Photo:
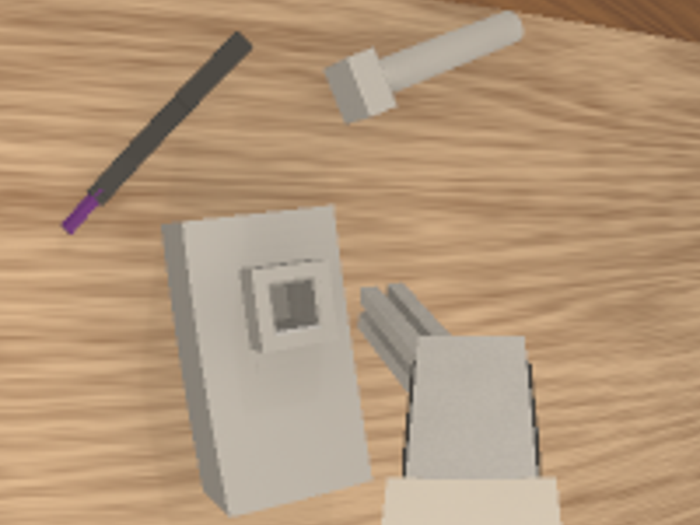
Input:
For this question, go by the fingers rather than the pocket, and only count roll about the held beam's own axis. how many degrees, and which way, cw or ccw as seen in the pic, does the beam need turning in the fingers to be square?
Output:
9° ccw

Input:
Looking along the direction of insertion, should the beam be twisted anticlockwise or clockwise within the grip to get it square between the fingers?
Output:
anticlockwise

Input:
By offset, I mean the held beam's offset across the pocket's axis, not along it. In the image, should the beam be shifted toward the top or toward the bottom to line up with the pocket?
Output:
Toward the bottom

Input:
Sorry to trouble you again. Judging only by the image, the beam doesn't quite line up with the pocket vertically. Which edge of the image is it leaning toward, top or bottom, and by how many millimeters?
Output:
Top, 3 mm

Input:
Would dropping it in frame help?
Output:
Yes

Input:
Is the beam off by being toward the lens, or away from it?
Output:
Away from the lens, 11 mm.

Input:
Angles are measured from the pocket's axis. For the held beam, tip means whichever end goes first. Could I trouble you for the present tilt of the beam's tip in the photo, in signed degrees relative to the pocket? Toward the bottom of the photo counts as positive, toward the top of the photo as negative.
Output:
-26°

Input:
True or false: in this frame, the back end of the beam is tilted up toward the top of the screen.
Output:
False

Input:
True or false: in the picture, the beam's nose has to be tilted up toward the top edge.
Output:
False
